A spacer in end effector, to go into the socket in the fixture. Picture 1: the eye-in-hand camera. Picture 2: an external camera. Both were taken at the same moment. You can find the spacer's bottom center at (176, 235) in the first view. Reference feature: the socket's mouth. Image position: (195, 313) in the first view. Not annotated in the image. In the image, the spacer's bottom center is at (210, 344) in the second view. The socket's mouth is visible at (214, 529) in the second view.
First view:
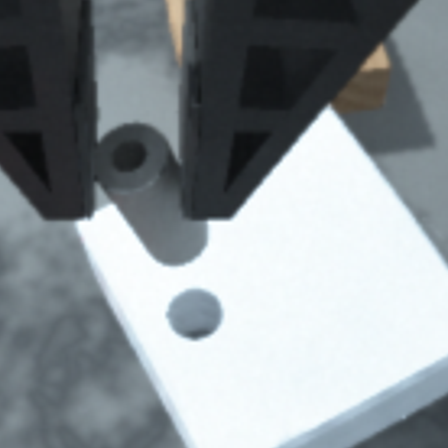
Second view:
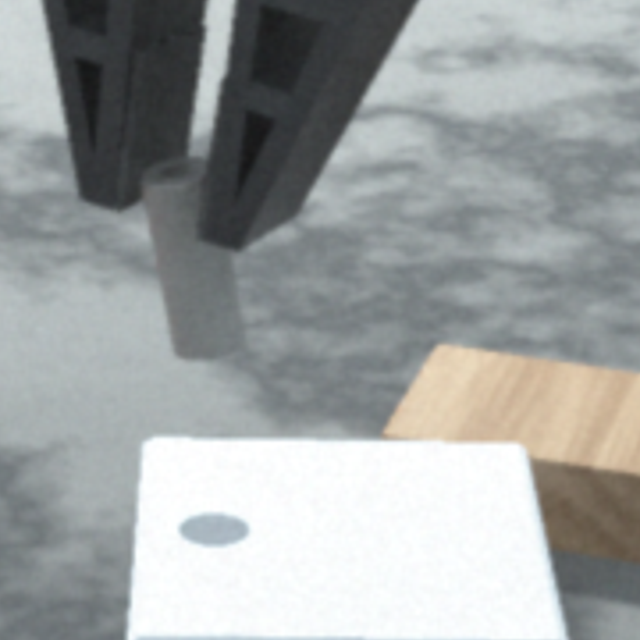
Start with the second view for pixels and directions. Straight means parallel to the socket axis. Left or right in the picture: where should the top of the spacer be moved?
Right

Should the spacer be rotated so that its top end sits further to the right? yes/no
yes
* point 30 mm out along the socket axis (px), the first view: (182, 229)
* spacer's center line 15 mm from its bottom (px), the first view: (149, 190)
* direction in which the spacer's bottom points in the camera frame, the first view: [0.27, 0.20, 0.94]
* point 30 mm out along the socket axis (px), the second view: (216, 330)
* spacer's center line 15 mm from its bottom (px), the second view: (190, 240)
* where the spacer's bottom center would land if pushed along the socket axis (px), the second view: (208, 527)
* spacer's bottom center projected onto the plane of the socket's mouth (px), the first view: (189, 312)
